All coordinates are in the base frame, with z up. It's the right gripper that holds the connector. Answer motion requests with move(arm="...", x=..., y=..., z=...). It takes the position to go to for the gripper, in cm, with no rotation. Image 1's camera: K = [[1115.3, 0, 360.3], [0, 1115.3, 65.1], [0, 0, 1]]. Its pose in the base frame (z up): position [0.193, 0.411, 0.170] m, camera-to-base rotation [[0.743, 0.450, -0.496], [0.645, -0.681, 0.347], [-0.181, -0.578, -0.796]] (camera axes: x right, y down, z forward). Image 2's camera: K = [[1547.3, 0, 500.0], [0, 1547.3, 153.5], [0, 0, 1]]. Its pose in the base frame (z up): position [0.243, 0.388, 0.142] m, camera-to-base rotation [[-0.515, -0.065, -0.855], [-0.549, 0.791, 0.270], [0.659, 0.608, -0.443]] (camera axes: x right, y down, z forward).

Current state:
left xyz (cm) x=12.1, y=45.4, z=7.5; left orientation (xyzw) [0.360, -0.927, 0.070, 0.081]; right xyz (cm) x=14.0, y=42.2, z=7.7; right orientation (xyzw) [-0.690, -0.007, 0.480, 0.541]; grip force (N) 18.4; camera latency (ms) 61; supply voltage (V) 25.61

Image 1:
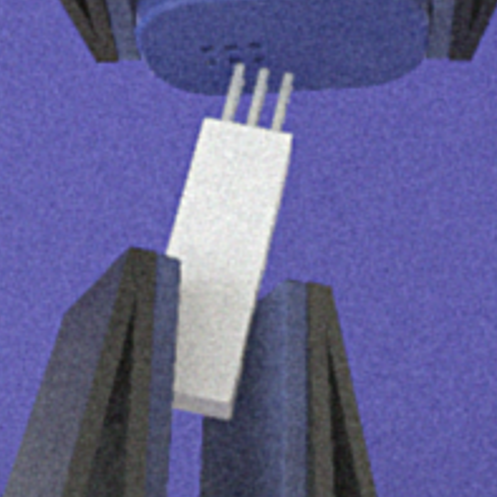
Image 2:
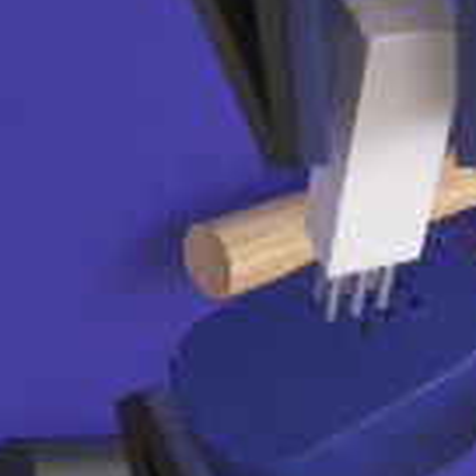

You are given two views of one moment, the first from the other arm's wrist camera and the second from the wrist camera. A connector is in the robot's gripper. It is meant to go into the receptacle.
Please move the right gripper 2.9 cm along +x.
move(arm="right", x=16.9, y=42.2, z=7.7)
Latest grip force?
18.4 N
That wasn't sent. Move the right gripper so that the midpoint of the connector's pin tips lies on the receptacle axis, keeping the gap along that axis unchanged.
move(arm="right", x=13.8, y=42.0, z=7.8)
